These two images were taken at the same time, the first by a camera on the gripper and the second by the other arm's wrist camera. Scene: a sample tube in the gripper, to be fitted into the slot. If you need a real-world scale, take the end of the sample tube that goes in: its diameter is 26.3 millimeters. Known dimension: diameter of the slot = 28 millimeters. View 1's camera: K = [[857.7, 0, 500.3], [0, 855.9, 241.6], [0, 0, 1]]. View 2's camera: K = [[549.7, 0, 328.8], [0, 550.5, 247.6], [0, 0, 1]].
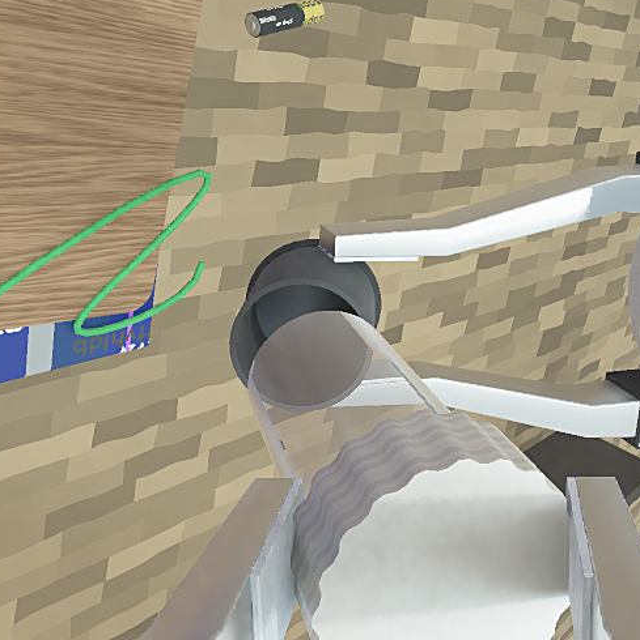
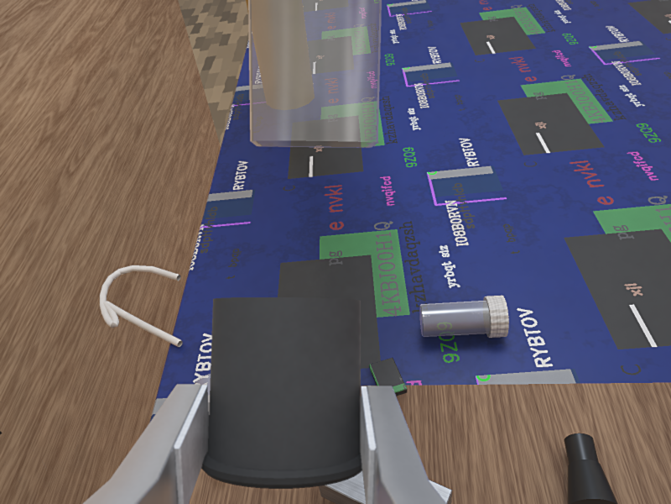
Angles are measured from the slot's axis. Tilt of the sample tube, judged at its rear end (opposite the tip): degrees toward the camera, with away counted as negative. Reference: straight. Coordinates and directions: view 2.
17°
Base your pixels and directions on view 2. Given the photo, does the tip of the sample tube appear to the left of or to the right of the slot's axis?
right
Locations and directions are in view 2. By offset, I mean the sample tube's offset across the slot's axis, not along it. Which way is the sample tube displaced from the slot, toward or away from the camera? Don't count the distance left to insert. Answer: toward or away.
toward
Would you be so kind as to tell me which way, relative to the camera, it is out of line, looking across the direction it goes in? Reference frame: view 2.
Toward the camera
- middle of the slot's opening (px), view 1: (302, 346)
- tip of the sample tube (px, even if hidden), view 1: (321, 377)
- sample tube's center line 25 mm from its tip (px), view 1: (358, 436)
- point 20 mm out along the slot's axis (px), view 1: (292, 380)
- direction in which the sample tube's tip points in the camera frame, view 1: [-0.42, -0.23, 0.88]
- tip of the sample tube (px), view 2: (314, 146)
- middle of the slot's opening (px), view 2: (287, 300)
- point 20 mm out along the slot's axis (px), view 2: (289, 206)
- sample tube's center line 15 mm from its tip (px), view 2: (314, 71)
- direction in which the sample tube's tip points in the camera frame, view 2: [-0.01, 0.98, 0.17]
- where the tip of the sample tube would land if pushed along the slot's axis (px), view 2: (312, 299)
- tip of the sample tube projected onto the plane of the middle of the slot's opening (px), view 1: (331, 324)
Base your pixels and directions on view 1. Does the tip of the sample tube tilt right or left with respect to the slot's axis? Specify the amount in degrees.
left, 17°
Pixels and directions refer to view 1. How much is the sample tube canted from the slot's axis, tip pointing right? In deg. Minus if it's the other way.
-17
